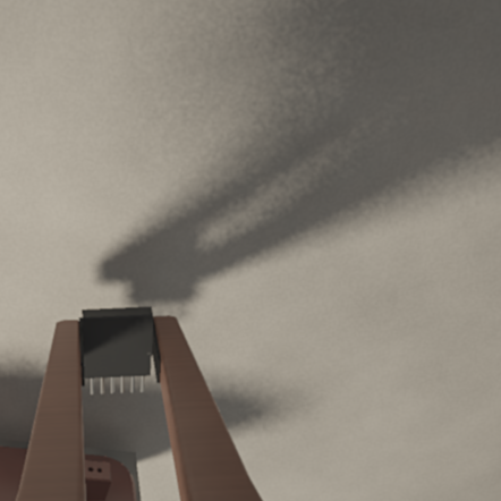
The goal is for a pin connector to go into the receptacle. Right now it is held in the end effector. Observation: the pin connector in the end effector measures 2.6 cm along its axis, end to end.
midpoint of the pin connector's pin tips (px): (117, 391)
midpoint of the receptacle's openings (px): (77, 468)
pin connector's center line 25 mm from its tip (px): (117, 315)
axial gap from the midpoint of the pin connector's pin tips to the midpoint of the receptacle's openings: 29.7 mm
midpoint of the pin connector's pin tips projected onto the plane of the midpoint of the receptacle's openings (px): (95, 463)

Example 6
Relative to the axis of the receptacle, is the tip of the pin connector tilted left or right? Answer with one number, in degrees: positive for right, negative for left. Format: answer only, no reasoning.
+12

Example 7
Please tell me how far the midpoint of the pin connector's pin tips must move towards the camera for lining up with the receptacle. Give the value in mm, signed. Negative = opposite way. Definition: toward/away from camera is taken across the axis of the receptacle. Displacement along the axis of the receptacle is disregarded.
+3.3

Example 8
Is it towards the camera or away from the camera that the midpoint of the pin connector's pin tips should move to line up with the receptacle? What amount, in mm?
towards, 3.3 mm

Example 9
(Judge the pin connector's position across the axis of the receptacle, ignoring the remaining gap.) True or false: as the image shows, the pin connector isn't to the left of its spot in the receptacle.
True

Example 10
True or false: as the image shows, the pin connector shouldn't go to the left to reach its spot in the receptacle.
False

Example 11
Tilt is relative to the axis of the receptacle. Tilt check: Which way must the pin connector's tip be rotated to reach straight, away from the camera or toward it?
The tip must be rotated 3° toward the camera.
